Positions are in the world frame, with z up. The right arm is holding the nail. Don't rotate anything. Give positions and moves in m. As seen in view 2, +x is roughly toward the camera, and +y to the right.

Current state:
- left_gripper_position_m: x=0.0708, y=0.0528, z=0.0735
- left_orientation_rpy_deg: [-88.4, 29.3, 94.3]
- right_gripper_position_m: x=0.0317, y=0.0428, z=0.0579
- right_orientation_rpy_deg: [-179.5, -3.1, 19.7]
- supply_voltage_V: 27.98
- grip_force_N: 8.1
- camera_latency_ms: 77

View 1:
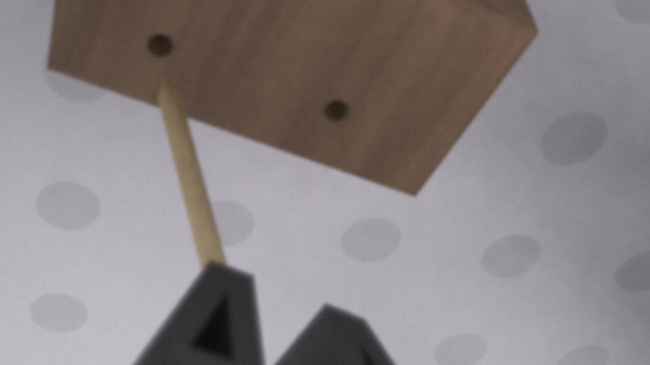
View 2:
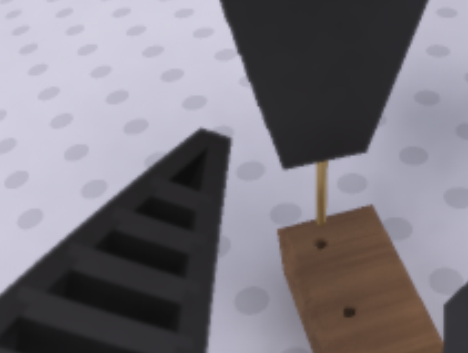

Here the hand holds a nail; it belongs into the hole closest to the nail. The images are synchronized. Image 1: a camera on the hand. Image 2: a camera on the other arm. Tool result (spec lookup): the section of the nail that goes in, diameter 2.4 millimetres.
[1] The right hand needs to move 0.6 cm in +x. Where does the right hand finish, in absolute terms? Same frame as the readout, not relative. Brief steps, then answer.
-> Now at x=0.0317, y=0.0428, z=0.0579
Move by x=0.0060, y=0.0000, z=0.0000
x: 0.0317 + 0.0060 = 0.0377
y: 0.0428 + 0.0000 = 0.0428
z: 0.0579 + 0.0000 = 0.0579
Answer: x=0.0377, y=0.0428, z=0.0579
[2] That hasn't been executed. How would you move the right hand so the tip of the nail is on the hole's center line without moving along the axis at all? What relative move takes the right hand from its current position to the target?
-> x=-0.0001, y=-0.0005, z=0.0000
